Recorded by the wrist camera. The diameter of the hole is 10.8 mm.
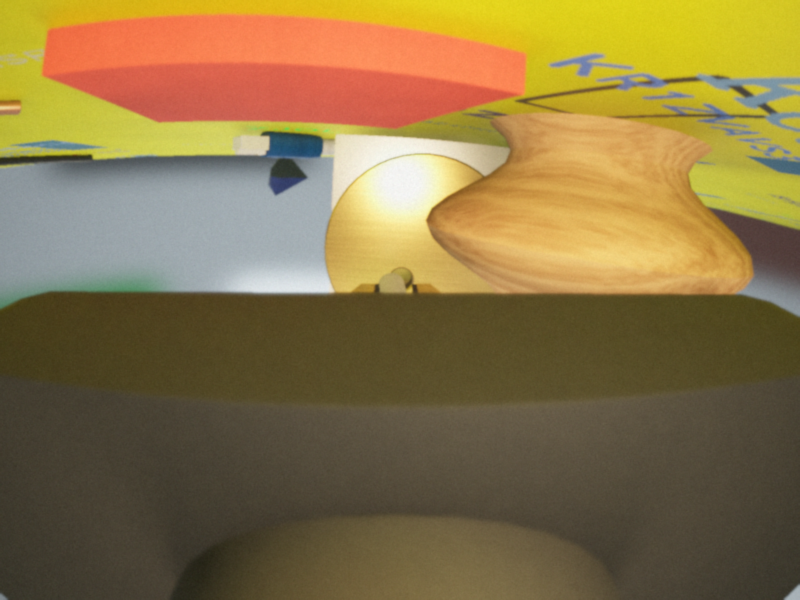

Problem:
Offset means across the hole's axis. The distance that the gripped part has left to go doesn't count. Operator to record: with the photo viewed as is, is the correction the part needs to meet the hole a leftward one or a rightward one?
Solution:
Rightward
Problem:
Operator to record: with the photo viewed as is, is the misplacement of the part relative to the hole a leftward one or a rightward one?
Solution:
Leftward
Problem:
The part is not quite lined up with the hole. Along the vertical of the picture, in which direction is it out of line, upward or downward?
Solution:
Upward
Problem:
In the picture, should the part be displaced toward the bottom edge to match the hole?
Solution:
Yes
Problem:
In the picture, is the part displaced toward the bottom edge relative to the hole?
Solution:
No
